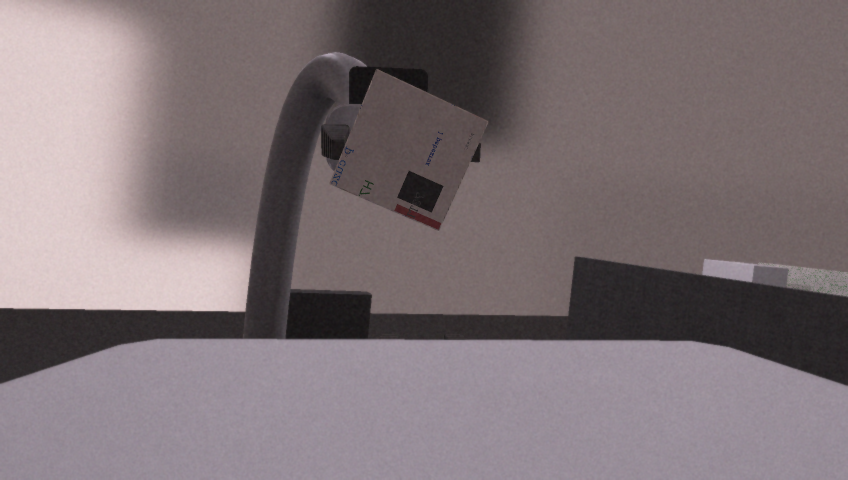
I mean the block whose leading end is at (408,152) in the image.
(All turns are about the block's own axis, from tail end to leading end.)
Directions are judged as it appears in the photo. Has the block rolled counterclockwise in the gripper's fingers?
No
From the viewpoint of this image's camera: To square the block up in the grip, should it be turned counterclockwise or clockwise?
Counterclockwise
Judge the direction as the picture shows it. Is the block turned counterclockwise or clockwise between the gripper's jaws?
Clockwise
